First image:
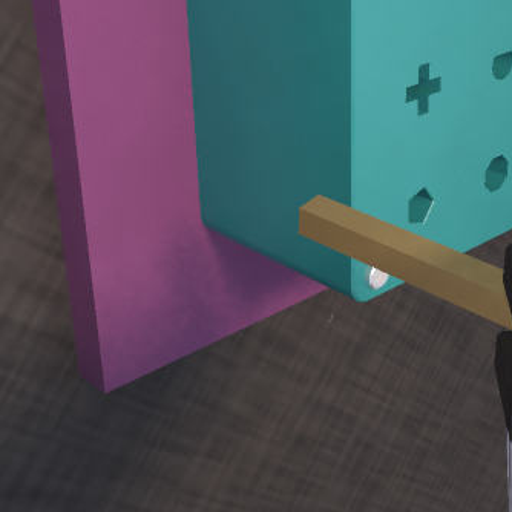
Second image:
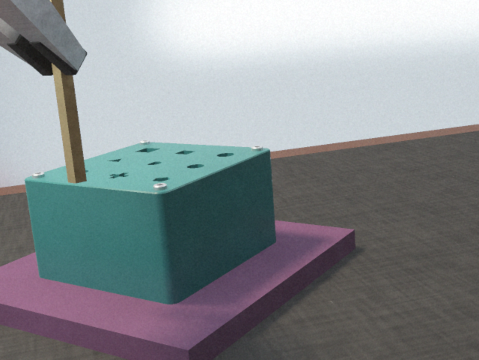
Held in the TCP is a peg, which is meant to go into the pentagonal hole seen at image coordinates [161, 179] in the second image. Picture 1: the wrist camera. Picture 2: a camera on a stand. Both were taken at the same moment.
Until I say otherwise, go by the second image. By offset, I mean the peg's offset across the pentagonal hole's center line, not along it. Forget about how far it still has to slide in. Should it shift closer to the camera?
No

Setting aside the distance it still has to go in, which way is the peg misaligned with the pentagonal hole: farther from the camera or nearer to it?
Nearer

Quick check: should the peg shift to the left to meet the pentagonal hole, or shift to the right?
It should shift to the right.

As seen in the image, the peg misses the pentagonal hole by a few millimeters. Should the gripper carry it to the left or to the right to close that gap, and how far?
To the right, 32 mm
